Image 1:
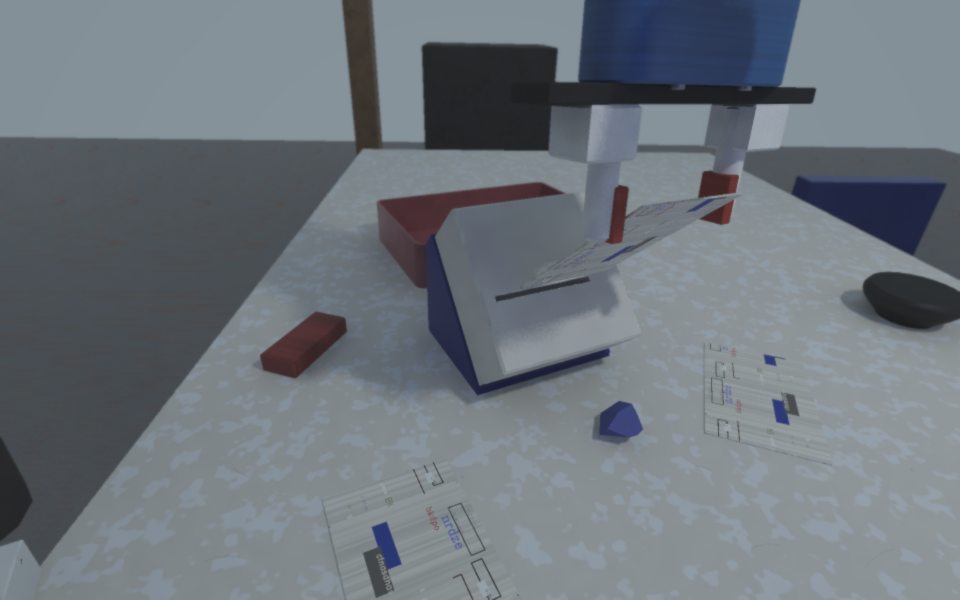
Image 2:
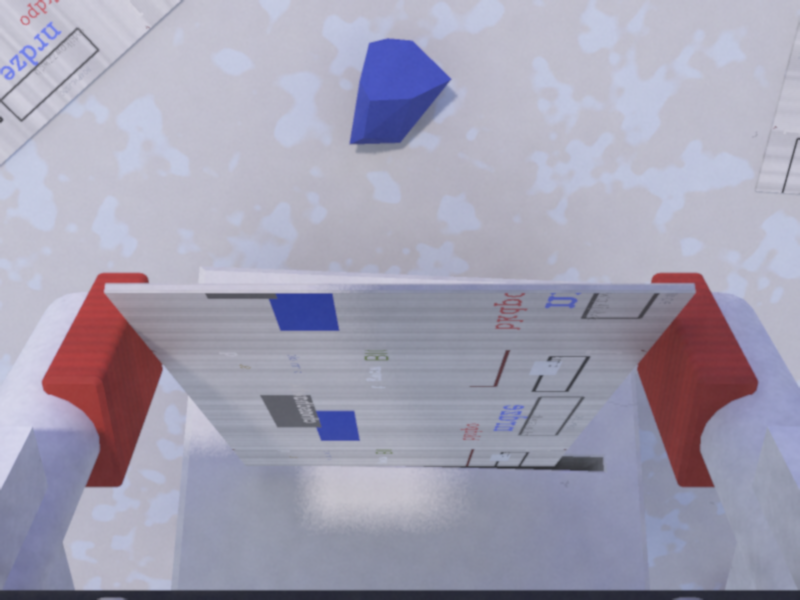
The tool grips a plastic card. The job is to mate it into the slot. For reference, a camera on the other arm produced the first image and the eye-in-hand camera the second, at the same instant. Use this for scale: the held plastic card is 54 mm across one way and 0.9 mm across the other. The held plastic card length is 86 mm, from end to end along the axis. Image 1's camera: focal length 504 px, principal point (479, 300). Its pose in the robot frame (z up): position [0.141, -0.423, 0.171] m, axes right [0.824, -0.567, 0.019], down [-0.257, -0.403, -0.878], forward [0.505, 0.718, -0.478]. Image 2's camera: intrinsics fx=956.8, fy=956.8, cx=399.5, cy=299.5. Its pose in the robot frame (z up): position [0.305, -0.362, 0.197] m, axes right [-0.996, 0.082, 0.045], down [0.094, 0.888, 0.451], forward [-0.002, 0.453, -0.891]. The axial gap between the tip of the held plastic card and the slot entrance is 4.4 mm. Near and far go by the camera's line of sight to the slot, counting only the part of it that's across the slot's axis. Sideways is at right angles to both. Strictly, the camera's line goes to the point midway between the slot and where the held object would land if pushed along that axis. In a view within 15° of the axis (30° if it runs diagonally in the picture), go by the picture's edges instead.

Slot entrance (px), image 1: (544, 288)
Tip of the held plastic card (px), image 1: (564, 278)
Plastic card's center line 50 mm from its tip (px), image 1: (629, 239)
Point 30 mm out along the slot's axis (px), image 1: (574, 267)
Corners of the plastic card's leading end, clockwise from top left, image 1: (522, 286), (602, 269), (602, 271), (522, 288)
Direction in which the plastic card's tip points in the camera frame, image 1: [-0.40, 0.29, 0.87]
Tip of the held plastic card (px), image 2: (400, 463)
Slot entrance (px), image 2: (453, 459)
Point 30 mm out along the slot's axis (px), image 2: (479, 425)
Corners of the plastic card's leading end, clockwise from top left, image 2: (254, 461), (545, 461), (546, 466), (253, 466)
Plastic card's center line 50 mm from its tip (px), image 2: (400, 389)
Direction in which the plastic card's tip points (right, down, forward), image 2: [0.00, 0.35, 0.94]
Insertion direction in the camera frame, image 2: [-0.08, 0.33, 0.94]
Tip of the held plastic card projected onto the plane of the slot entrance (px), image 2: (398, 467)
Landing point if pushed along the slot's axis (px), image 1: (560, 281)

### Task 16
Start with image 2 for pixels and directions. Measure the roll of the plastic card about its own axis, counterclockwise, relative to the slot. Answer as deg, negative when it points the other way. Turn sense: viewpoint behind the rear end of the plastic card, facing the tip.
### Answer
1

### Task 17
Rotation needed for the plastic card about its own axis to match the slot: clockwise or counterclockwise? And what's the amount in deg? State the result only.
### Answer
Clockwise, 1°

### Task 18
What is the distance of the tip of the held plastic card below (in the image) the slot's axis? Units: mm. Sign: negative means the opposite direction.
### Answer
2

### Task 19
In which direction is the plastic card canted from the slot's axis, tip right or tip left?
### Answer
Right

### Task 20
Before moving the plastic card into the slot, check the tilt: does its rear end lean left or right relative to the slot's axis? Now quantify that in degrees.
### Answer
Left, 5°

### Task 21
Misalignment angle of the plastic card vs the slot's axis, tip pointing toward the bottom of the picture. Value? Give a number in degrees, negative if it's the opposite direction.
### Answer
1
